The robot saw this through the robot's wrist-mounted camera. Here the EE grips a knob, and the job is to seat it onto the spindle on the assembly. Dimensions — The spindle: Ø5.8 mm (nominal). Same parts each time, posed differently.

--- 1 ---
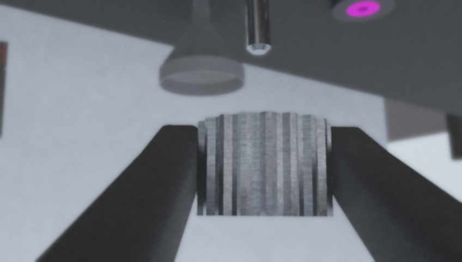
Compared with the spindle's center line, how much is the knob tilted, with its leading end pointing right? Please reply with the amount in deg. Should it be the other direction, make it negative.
2
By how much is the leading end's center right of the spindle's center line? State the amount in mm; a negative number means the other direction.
0.3
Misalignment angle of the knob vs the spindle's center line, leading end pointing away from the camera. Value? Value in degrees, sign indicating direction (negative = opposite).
-1
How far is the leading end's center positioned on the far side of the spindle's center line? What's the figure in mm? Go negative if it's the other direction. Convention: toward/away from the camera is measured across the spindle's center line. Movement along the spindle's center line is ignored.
-6.0
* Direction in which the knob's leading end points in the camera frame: [0.01, -0.98, 0.17]

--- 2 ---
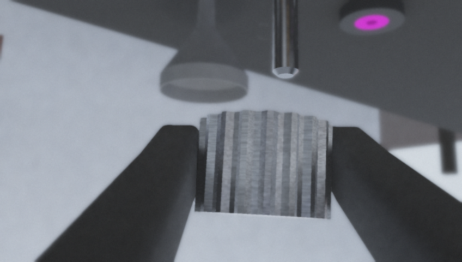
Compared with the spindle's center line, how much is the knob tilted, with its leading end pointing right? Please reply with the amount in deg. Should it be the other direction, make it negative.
2
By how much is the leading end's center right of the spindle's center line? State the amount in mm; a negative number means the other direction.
-4.4
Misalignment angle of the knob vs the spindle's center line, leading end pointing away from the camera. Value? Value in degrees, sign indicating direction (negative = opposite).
-1
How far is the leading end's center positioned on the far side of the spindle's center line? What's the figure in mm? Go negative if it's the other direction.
2.0
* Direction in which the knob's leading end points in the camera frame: [0.06, -0.98, 0.18]

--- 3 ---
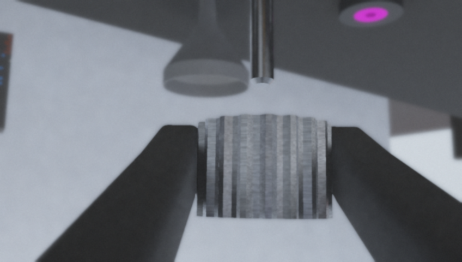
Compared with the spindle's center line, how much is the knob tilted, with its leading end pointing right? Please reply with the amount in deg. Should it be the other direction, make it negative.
1
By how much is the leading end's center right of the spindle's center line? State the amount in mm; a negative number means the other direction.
0.4
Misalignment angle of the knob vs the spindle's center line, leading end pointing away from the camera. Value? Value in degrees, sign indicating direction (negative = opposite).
-1
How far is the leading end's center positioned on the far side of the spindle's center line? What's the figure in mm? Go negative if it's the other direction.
-7.6
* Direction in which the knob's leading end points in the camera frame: [0.02, -0.99, 0.15]

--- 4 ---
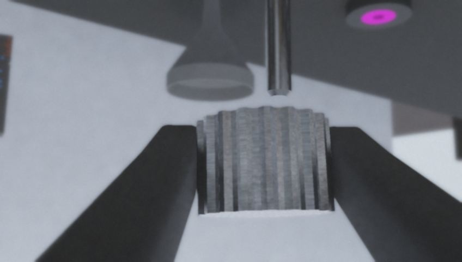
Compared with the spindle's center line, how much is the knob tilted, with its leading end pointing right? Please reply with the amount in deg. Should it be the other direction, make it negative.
-2
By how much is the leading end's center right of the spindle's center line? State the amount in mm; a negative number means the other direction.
-3.8
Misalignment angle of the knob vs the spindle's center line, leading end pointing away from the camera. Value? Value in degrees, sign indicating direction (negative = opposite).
3
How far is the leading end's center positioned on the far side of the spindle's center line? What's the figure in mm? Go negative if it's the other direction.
-0.4
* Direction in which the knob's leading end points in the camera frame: [-0.02, -0.97, 0.22]

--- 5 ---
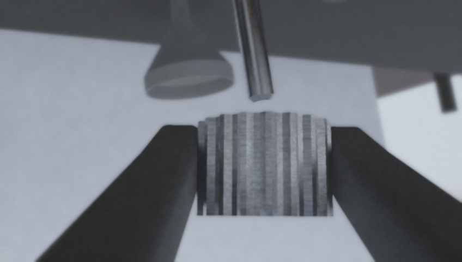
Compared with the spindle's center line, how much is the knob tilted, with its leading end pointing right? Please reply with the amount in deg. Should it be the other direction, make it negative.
9
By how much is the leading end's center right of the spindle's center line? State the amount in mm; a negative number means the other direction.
-0.5
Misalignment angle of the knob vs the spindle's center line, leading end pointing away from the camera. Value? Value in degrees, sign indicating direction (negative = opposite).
3
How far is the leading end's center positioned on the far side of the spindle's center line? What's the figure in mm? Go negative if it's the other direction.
3.2
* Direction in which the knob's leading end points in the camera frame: [0.01, -0.98, 0.17]

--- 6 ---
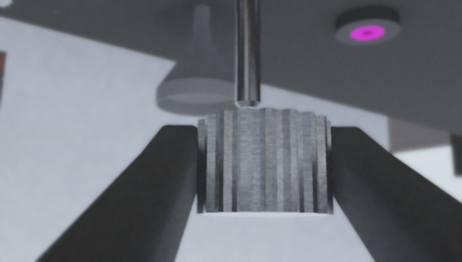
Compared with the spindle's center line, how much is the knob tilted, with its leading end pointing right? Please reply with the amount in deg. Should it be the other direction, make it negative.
0
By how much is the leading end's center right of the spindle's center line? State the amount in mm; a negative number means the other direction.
3.4
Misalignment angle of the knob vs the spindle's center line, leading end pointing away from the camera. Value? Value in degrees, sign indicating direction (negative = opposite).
0
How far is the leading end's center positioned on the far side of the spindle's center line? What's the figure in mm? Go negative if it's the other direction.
-1.1
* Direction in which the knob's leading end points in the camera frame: [0.01, -0.98, 0.21]

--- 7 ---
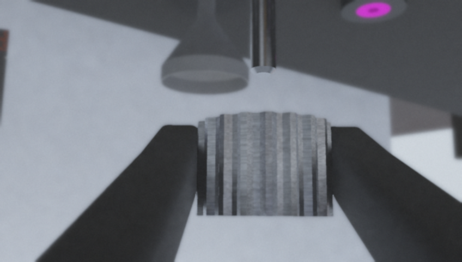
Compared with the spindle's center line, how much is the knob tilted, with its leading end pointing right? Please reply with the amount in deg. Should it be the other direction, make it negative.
0
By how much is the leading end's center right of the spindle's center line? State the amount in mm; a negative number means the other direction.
0.0
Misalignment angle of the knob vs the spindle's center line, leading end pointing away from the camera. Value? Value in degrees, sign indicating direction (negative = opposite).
0
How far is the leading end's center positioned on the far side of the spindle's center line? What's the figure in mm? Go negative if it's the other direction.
0.0
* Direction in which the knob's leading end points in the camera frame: [0.01, -0.98, 0.17]

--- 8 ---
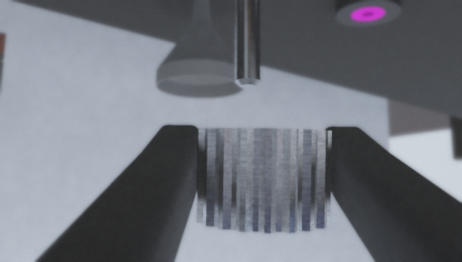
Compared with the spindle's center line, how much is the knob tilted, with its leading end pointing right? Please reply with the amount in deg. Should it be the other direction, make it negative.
1
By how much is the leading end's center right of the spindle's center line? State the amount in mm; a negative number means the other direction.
3.6
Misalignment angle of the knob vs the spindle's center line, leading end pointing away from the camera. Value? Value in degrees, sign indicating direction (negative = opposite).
-9
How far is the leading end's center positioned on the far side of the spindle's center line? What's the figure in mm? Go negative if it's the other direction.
-2.2
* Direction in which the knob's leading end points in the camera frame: [0.02, -1.00, 0.02]
